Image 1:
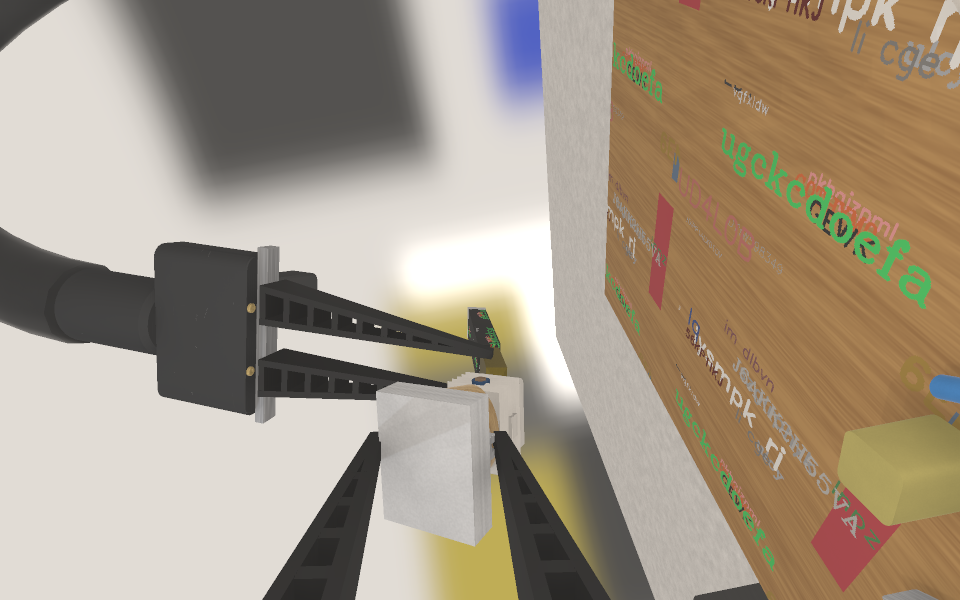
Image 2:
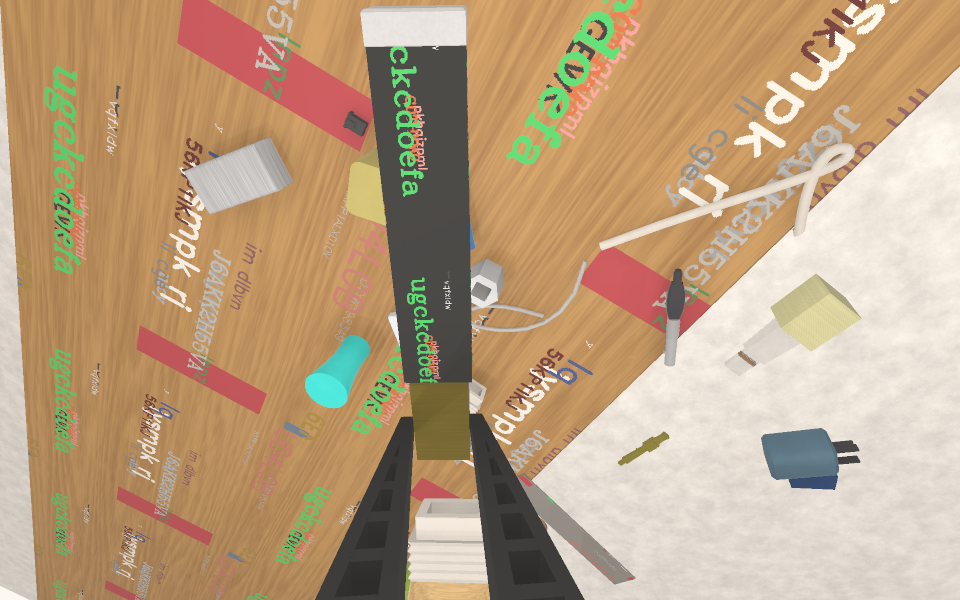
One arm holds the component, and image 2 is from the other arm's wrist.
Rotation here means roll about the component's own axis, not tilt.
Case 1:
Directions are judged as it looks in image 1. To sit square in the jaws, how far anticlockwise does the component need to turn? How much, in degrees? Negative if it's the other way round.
-3.6
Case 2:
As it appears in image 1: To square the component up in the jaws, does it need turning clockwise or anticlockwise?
clockwise
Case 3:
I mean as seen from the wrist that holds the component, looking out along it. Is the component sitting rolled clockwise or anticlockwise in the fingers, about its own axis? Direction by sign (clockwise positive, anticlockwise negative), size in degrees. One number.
-3.6
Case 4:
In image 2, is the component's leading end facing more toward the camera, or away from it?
toward
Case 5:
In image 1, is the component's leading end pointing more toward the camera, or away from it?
away
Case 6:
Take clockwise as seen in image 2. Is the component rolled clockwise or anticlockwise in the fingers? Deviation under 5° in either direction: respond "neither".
neither
